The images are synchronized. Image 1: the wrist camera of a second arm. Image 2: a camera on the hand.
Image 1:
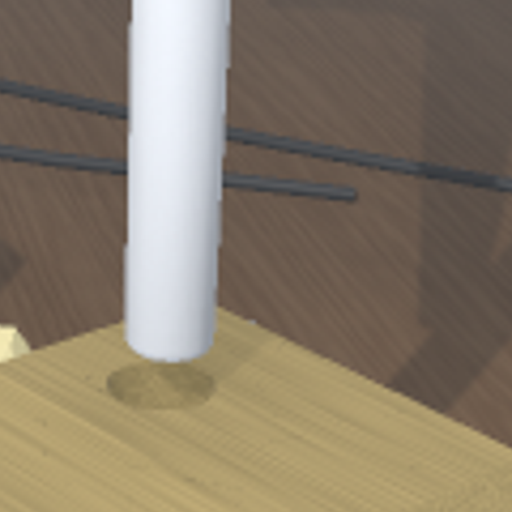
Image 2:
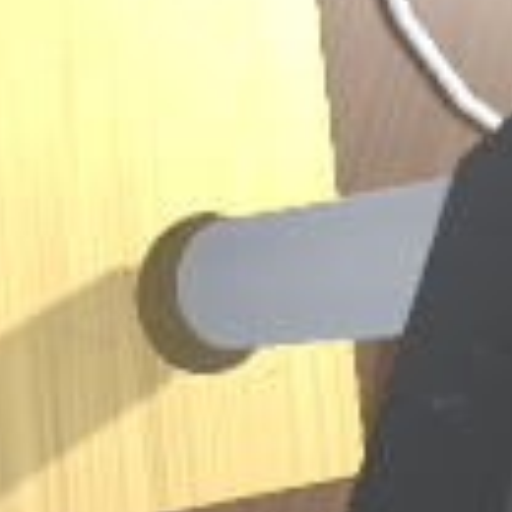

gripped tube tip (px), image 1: (169, 344)
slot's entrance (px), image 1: (161, 385)
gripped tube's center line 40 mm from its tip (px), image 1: (179, 55)
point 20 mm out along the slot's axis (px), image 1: (163, 251)
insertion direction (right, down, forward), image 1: [-0.06, 0.82, 0.57]
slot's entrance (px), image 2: (208, 293)
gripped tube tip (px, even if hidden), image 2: (229, 283)
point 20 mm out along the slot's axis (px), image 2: (305, 282)
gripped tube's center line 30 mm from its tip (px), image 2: (384, 262)
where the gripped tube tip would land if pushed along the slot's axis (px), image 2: (200, 286)
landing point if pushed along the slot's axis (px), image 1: (168, 385)
